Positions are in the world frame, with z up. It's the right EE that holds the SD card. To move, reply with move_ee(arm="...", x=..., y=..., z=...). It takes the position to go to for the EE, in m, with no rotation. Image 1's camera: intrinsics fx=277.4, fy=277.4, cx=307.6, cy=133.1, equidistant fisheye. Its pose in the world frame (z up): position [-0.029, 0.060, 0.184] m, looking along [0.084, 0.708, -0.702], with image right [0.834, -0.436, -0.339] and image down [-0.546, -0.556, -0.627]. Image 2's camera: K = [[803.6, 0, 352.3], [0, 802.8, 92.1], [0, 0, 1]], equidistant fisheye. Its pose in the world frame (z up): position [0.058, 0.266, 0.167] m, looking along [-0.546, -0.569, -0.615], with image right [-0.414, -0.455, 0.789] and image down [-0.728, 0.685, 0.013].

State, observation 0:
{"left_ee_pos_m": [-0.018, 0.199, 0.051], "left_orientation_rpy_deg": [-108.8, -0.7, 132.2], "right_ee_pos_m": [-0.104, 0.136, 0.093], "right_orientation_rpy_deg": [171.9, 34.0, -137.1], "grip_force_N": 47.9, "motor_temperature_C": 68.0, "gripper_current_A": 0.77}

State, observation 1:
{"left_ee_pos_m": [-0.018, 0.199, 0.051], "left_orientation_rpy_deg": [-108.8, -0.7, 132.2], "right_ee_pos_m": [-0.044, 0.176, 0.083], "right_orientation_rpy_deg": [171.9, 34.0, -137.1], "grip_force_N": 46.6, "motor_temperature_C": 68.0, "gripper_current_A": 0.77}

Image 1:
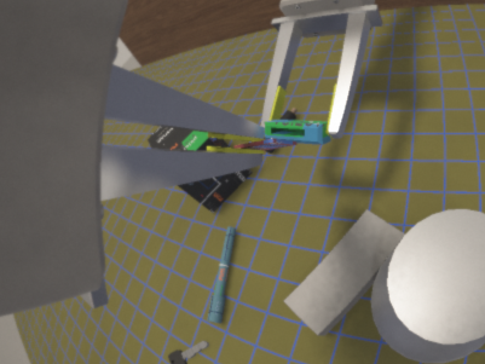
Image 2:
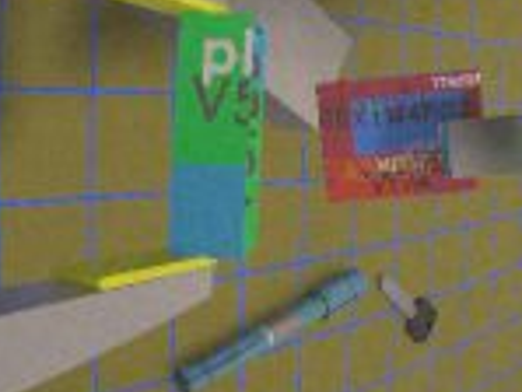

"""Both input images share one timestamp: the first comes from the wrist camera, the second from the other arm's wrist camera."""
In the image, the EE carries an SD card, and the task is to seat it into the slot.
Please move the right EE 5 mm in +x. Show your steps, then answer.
Now at [-0.044, 0.176, 0.083]
Move by [0.005, 0.000, 0.000]
x: -0.044 + 0.005 = -0.039
y: 0.176 + 0.000 = 0.176
z: 0.083 + 0.000 = 0.083
Answer: move_ee(arm="right", x=-0.039, y=0.176, z=0.083)
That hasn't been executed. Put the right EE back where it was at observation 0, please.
move_ee(arm="right", x=-0.104, y=0.136, z=0.093)
